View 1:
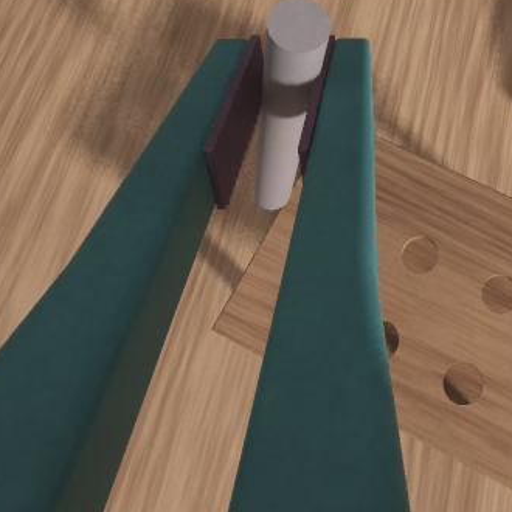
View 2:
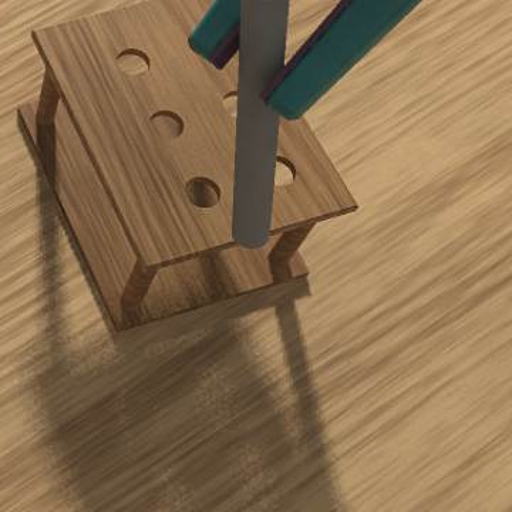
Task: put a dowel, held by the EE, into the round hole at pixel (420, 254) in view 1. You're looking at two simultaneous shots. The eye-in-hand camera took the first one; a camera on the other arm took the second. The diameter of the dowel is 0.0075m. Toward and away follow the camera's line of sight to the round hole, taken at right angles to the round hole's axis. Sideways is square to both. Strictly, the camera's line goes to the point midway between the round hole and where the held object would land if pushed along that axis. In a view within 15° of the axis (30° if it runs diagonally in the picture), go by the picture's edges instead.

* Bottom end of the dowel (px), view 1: (272, 191)
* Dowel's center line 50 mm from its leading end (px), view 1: (287, 96)
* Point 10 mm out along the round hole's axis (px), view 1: (418, 246)
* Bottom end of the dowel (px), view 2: (250, 233)
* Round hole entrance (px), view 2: (166, 124)
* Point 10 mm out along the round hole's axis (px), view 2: (176, 101)
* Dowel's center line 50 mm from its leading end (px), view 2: (260, 73)
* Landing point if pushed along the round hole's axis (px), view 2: (243, 246)
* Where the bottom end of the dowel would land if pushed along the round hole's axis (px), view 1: (278, 199)

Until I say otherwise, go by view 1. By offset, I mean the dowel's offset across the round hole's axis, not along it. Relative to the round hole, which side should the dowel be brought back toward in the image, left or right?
Right

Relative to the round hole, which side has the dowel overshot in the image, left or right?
Left

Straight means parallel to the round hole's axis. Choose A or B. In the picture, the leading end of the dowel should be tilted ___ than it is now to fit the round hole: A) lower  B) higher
B

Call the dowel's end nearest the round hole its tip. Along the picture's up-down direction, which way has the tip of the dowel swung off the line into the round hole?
Downward

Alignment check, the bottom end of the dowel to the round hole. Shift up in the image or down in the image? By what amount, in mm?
Down, 11.6 mm

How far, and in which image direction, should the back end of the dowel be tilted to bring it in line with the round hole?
14° to the left
